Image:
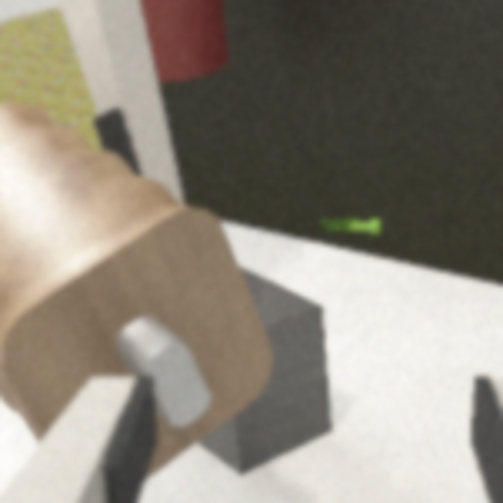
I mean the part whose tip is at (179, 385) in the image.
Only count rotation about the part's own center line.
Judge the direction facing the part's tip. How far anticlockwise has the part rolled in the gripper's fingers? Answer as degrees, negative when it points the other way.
17

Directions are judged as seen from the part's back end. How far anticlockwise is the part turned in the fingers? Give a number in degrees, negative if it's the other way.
-17

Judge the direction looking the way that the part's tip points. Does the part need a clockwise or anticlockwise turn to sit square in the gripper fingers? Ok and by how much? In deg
Anticlockwise, 17°
